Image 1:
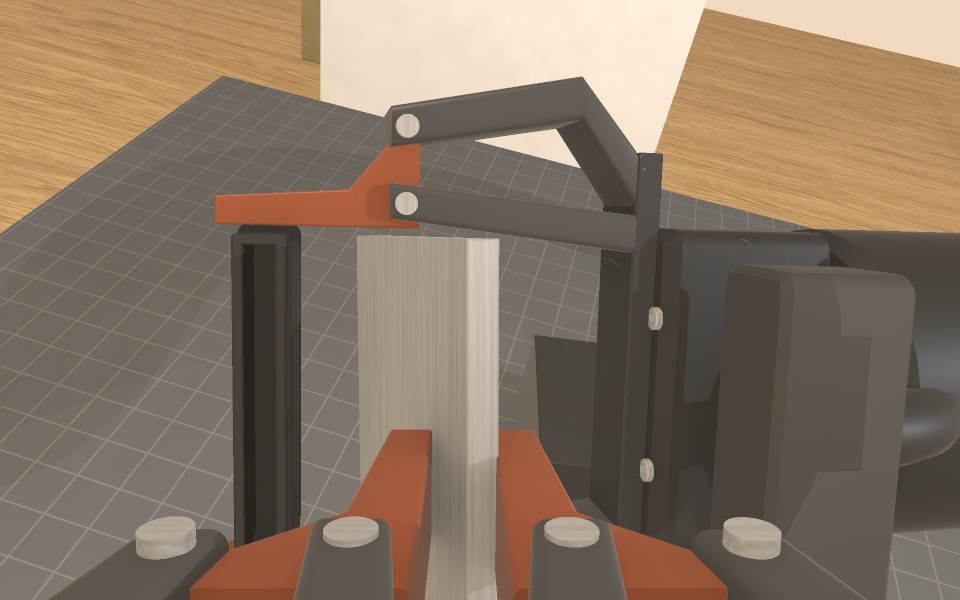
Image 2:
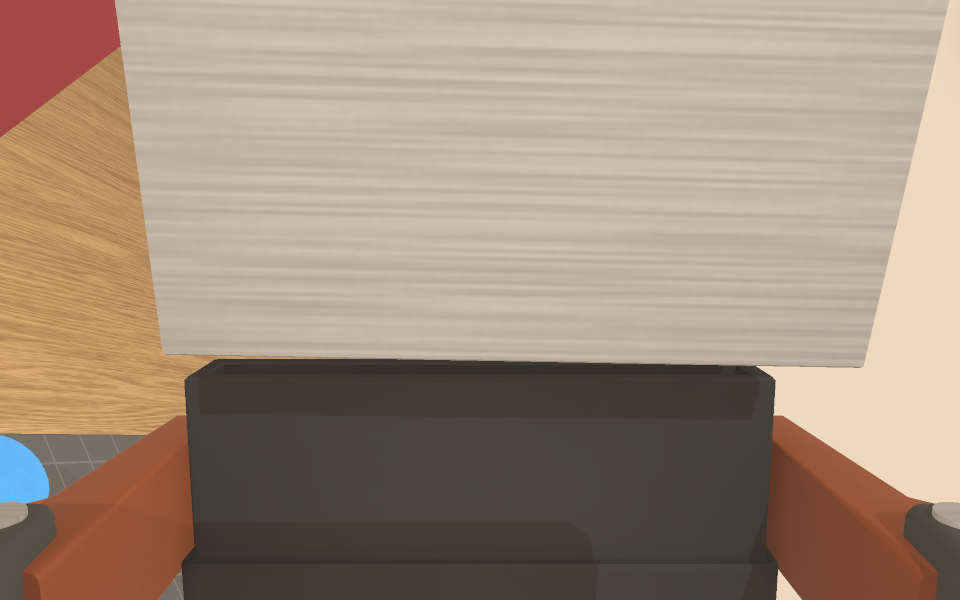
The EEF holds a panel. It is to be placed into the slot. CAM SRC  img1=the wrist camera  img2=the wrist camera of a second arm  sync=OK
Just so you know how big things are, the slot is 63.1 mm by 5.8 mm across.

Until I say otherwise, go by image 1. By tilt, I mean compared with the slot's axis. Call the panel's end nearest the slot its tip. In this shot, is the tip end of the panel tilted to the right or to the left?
It's tilted to the left.
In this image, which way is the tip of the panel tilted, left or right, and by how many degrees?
Left, 12 degrees
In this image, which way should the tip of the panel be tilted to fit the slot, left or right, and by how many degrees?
Right, 12 degrees
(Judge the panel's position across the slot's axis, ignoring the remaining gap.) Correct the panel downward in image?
Yes
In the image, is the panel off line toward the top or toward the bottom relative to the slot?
Toward the top
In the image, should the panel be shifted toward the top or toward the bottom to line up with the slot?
Toward the bottom
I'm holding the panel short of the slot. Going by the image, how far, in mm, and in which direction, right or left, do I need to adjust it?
20 mm, left
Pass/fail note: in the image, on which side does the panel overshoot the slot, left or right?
Right
